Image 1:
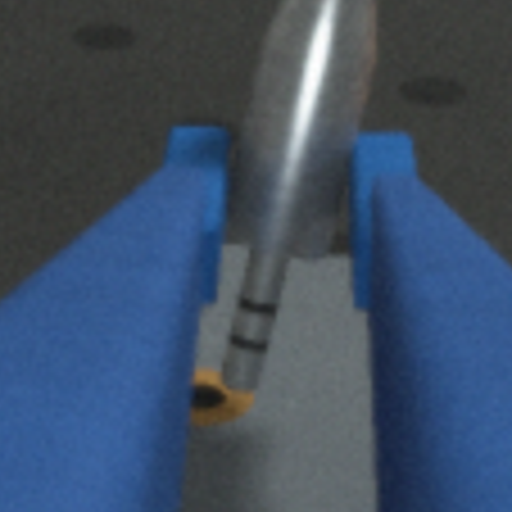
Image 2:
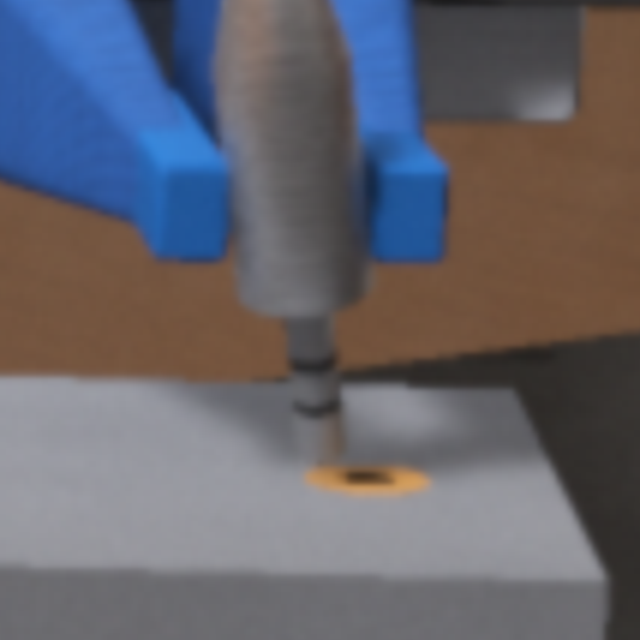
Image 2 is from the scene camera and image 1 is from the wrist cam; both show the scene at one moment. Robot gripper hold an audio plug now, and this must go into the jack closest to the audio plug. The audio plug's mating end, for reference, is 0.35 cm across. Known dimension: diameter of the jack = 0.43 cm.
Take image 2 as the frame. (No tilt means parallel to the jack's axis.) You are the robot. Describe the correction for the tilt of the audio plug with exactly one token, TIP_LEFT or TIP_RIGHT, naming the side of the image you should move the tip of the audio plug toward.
TIP_LEFT
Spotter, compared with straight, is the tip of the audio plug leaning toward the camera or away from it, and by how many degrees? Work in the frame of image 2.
Away from the camera, 18°
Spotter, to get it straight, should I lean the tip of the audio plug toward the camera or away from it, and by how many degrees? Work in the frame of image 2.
Toward the camera, 18°
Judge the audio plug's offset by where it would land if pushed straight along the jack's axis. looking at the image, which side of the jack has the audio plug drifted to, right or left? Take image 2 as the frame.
left
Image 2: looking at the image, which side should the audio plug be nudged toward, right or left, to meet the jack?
right
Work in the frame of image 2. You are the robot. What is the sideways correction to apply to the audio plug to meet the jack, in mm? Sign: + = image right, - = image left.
+3.2 mm
